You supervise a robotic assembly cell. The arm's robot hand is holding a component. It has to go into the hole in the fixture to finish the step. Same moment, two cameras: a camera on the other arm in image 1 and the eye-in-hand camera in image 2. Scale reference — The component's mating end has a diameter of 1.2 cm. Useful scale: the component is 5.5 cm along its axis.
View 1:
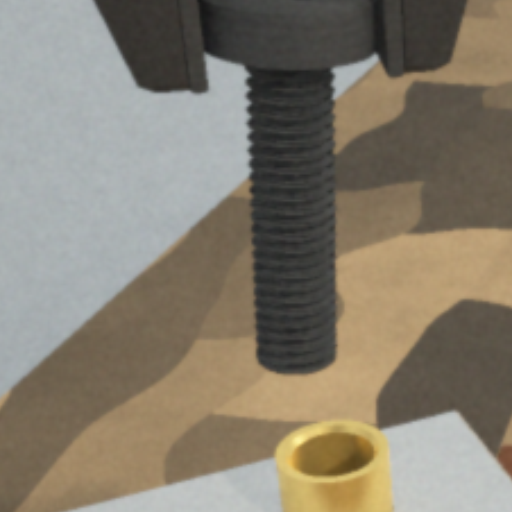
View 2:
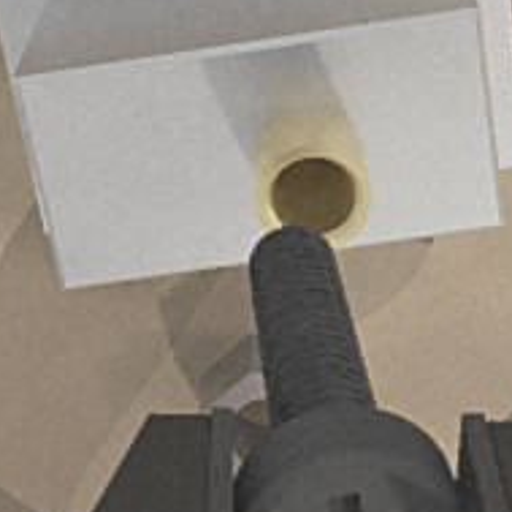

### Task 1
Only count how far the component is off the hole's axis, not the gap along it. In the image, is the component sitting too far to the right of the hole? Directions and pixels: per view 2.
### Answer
No
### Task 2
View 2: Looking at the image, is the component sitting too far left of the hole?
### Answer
Yes
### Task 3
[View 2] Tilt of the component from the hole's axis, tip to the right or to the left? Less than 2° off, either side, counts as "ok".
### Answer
Left
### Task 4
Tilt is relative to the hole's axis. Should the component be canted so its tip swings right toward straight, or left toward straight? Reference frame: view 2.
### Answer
Right
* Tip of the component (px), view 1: (296, 357)
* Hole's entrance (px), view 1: (332, 450)
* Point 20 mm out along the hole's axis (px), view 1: (321, 337)
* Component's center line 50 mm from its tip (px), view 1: (288, 20)
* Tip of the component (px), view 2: (291, 263)
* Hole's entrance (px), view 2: (313, 199)
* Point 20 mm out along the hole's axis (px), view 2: (320, 273)
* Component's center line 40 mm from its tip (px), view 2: (332, 460)
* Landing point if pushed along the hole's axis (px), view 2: (287, 200)
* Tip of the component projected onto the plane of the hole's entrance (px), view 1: (307, 455)
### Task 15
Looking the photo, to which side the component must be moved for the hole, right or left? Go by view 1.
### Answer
Right
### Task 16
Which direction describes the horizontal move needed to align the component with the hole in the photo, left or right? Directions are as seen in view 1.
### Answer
Right
